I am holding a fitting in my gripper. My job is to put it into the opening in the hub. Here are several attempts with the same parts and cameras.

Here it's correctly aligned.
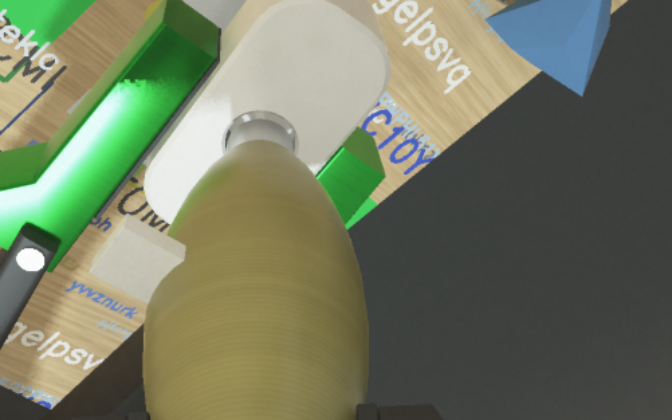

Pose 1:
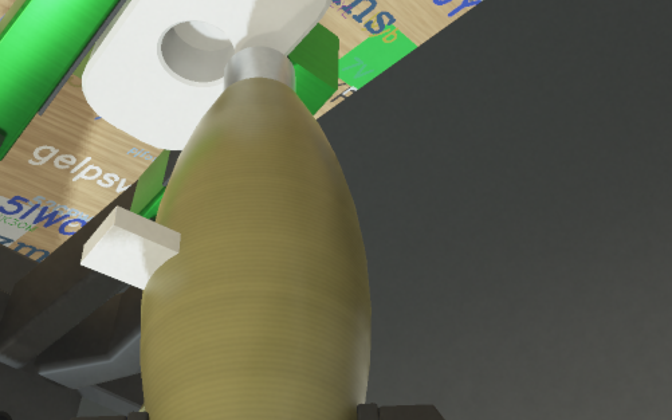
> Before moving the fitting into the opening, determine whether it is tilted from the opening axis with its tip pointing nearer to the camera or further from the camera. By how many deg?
further, 1°
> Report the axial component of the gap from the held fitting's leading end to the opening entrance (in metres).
0.002 m

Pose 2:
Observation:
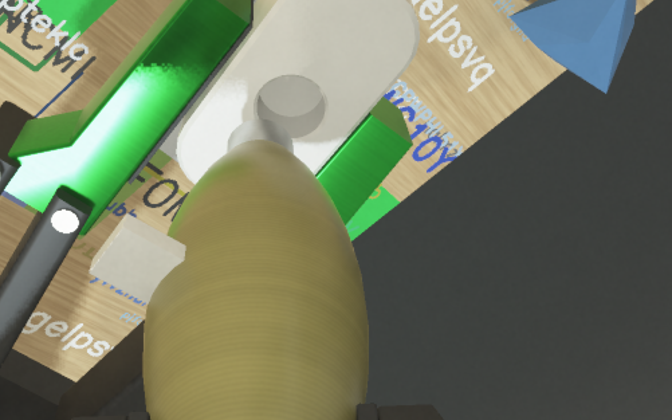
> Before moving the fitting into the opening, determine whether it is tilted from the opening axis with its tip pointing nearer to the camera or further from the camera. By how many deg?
nearer, 1°
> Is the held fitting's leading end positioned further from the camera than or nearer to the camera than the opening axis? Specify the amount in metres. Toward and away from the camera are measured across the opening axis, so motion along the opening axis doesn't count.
further, 0.004 m
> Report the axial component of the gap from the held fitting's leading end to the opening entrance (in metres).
0.007 m

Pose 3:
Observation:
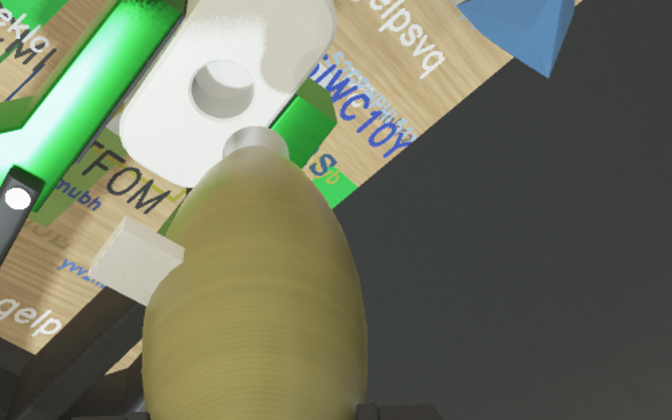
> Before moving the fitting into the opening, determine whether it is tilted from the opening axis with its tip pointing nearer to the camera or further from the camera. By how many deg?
further, 1°
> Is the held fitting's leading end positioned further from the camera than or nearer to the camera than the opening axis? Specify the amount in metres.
further, 0.001 m
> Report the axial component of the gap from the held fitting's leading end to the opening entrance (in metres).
0.020 m

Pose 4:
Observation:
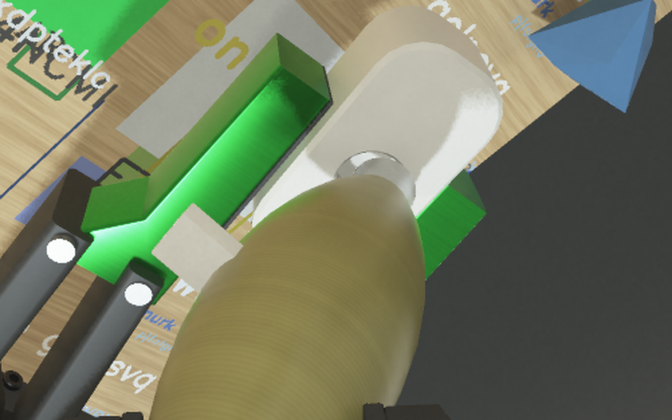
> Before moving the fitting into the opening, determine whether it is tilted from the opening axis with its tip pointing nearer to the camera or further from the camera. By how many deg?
further, 10°
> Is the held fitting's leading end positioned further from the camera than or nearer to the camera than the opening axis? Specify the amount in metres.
nearer, 0.001 m
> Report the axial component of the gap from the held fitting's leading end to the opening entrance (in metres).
0.003 m
